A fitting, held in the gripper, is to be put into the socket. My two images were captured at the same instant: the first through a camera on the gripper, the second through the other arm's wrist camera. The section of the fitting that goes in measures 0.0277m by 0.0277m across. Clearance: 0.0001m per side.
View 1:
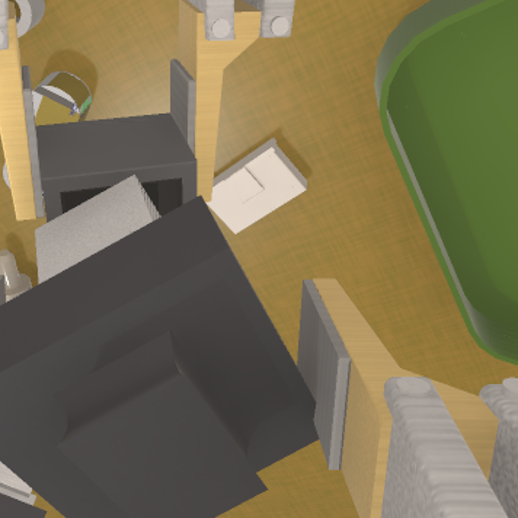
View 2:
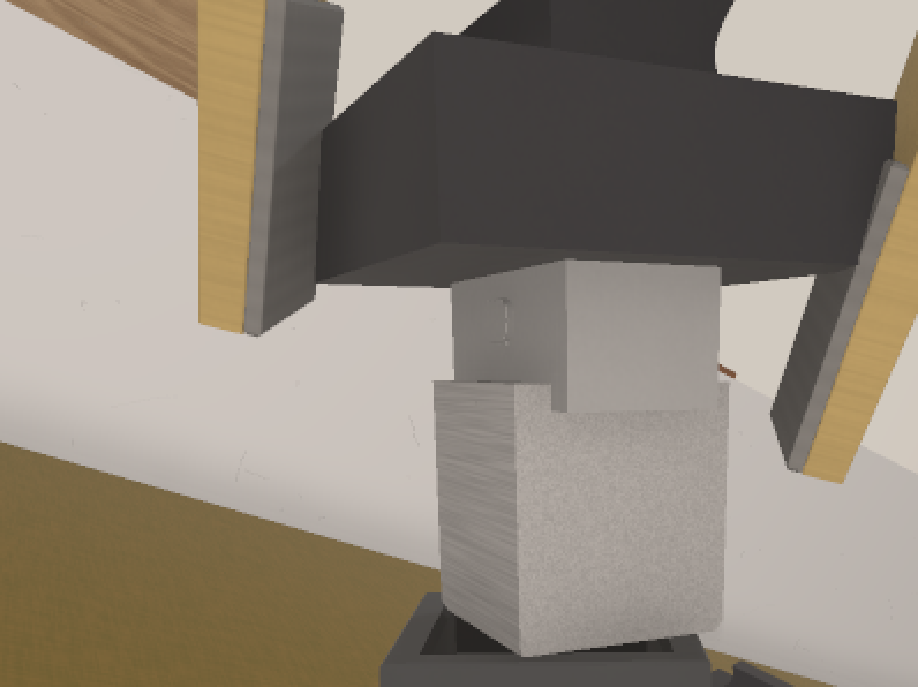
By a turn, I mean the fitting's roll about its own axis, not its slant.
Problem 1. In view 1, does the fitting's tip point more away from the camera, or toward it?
away

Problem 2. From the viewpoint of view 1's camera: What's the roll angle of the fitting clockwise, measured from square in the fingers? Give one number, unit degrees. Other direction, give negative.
-27

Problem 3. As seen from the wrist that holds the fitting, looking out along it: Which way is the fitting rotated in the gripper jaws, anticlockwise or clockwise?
anticlockwise
